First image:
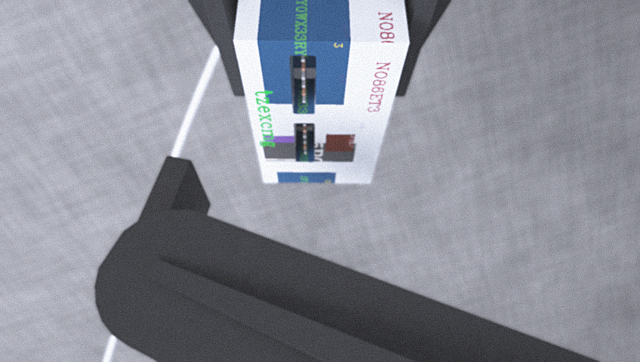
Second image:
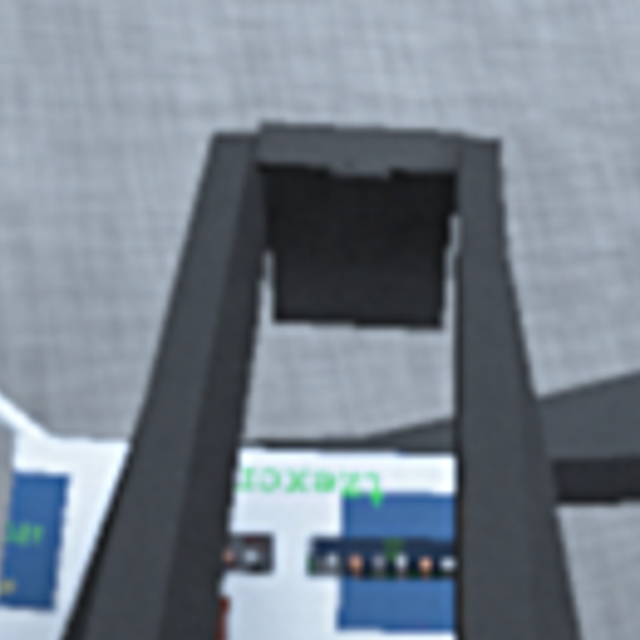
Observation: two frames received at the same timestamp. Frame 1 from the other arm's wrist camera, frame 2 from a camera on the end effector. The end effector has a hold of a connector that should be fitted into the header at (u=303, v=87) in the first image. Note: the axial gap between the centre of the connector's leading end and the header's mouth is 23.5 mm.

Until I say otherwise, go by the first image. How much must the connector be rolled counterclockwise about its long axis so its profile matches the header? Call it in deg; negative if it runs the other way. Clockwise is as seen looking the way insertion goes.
1
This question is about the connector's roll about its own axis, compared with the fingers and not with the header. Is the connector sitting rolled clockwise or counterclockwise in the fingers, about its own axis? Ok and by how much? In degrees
1° clockwise
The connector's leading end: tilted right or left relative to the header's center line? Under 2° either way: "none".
Right
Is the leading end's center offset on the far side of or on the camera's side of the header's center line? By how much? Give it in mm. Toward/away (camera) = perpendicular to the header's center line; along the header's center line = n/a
8.4 mm to the far side
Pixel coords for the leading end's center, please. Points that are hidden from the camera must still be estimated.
(191, 181)
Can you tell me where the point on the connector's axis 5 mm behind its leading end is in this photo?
(183, 201)
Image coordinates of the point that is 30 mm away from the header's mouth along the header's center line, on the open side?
(300, 201)
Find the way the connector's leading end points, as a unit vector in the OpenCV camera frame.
[0.20, -0.86, 0.47]
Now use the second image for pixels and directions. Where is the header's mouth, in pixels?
(390, 558)
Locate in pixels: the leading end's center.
(359, 312)
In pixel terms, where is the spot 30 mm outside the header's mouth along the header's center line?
(386, 486)
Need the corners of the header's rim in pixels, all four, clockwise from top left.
(307, 534), (474, 538), (474, 582), (305, 577)
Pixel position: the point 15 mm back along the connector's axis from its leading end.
(359, 234)
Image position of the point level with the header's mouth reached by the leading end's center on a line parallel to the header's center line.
(364, 384)
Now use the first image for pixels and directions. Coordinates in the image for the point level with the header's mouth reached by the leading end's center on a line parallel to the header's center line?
(204, 97)
